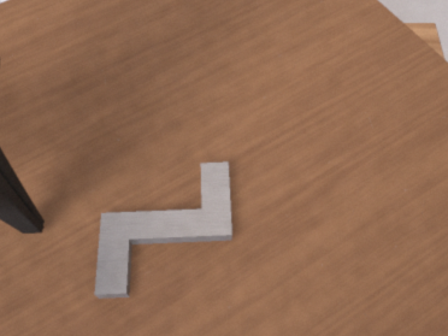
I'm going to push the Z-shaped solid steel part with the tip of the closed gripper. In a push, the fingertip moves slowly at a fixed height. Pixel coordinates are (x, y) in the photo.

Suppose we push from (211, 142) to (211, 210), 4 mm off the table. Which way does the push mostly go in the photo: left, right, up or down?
down

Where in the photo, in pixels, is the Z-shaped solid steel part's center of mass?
(166, 226)

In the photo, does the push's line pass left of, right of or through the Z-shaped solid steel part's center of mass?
Right of it

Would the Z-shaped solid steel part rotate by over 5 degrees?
Yes.
